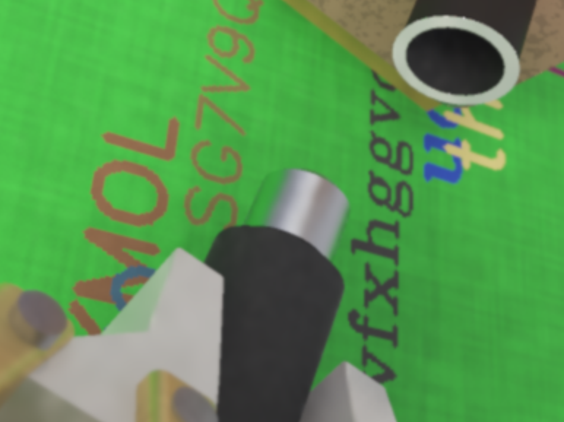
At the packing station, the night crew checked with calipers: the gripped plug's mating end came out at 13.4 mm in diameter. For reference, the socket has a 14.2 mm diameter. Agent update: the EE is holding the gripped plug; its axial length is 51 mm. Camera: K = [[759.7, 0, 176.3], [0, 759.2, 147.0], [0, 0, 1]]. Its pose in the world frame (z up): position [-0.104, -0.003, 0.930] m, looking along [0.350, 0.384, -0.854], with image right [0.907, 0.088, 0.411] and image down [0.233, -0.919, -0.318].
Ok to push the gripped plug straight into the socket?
No. Tilt the gripped plug's tail end 3° away from the camera, pivoting on its tip. Move the gripped plug 12.4 mm right and 10.1 mm toward the camera. Then slide it straight in.

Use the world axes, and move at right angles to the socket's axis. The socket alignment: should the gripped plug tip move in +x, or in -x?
+x

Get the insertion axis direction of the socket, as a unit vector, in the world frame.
[0.39, 0.92, 0.00]

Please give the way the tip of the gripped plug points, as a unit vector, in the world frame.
[0.38, 0.92, -0.06]

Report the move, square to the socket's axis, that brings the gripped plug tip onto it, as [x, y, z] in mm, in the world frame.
[5.9, -2.5, 14.6]
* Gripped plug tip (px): [309, 188]
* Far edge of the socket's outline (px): [439, 91]
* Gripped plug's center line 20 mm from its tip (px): [262, 304]
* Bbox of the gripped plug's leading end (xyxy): [279, 167, 340, 208]
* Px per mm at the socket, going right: 7.1
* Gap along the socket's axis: 23.0 mm
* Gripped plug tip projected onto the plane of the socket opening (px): [358, 76]
